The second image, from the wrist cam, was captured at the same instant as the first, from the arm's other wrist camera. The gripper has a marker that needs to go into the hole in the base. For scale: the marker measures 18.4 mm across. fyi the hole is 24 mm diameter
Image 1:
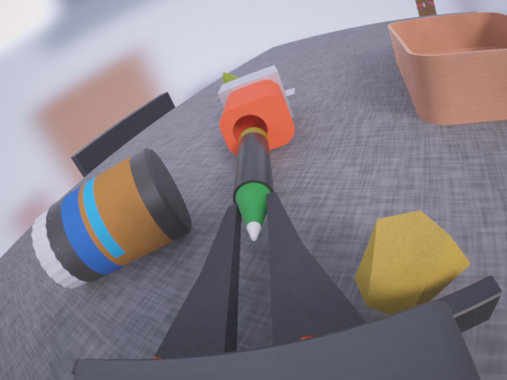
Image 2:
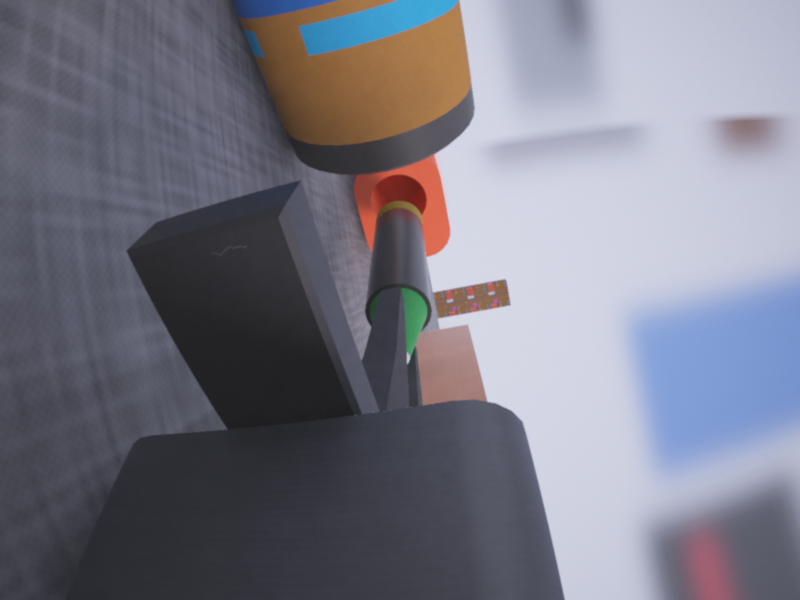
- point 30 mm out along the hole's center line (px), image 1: (249, 149)
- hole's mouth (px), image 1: (250, 131)
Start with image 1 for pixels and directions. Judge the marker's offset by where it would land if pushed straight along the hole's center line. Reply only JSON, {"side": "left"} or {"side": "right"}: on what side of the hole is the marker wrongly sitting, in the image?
{"side": "right"}
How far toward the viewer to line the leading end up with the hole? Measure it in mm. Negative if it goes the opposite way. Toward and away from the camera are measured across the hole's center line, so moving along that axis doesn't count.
-1
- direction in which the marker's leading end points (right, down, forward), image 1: [0.00, -0.54, 0.84]
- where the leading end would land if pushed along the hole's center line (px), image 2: (399, 206)
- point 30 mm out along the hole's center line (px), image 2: (398, 228)
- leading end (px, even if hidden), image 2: (399, 221)
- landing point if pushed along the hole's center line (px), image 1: (253, 130)
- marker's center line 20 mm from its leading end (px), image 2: (399, 243)
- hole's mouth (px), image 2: (398, 200)
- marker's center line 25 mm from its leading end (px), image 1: (253, 158)
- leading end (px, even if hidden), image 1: (253, 140)
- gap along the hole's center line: 17 mm
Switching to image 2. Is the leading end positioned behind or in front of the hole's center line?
behind
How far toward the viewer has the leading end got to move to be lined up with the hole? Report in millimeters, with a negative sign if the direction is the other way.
2
